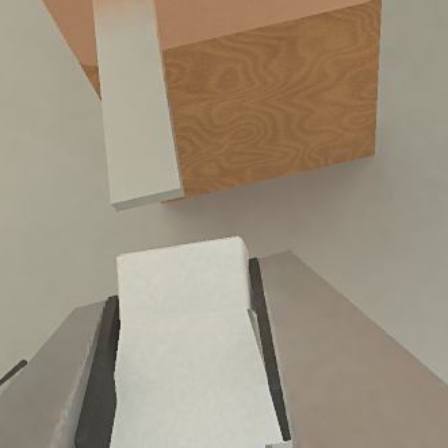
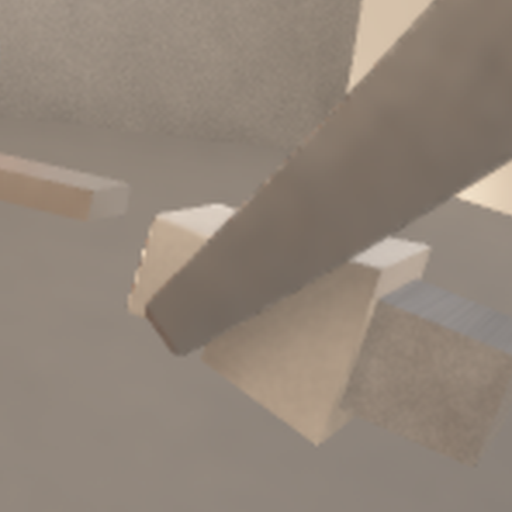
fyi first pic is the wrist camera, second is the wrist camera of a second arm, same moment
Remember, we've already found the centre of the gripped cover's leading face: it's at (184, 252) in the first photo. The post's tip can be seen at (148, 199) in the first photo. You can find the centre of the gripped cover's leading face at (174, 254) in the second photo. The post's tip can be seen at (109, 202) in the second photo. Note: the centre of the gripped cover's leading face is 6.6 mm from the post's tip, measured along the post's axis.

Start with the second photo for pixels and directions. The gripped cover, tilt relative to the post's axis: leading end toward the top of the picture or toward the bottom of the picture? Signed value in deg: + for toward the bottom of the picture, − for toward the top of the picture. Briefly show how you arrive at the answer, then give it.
Leading end at (174, 254)
30 mm back along its center line: (448, 369)
If it were straight, that would be at (462, 329)
The difference has a component of 42.4 px toward the bottom of the picture
At about 10.84 px/mm, that's 42.4 / 10.84 = 3.9 mm
Its back end leans asin(3.9 / 30) = 7° that way, so its leading end points toward the top of the picture
=> -7
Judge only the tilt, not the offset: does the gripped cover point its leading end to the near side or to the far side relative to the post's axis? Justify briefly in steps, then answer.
If it were straight, the gripped cover would be seen about 72° from end-on
It's seen about 70° from end-on
Its back end leans 72 - 70 = 2° to the near side, so its leading end points to the far side
=> far side
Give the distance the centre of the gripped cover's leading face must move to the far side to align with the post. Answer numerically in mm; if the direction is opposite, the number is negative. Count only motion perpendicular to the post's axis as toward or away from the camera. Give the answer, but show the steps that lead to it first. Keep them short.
The second photo: leading end at (174, 254), post at (109, 202)
The first photo: leading end at (184, 252), post at (148, 199)
Let g be the gap along the axis, d the offset away from the second photo's camera, and s the offset downward in the second photo
s ≈ 3.5 mm
In the second photo it looks 7.6 mm out along the axis: 0.93 g + 0.37 d - 0.01 s = 7.6
In the first photo it looks 3.9 mm across the axis (right is positive): 1.0 d - 0.01 s = 3.9
Solving: g = 6.6 mm, d = 3.9 mm
=> -3.9
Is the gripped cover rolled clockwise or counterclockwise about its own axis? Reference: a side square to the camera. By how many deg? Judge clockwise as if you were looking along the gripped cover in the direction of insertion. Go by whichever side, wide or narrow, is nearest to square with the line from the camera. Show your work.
Across its leading end, its midline runs from (159, 300) to (188, 207)
Square to the camera, that would run from (155, 300) to (193, 208)
So it's rolled about 14° counterclockwise
=> counterclockwise, 14°
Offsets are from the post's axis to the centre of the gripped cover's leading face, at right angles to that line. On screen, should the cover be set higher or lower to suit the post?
higher
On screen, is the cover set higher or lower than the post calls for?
lower
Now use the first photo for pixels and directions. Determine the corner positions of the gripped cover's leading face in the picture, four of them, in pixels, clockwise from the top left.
(115, 254), (240, 235), (248, 249), (132, 267)
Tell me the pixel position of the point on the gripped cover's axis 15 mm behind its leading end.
(197, 377)
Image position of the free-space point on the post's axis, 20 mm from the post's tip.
(168, 359)
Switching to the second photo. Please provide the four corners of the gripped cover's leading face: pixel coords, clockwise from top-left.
(154, 213), (219, 202), (191, 290), (123, 311)
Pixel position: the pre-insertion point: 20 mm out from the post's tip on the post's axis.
(300, 249)
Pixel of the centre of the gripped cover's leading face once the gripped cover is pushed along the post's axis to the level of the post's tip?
(115, 239)
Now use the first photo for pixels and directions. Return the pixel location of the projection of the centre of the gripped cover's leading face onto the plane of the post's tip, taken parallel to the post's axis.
(177, 205)
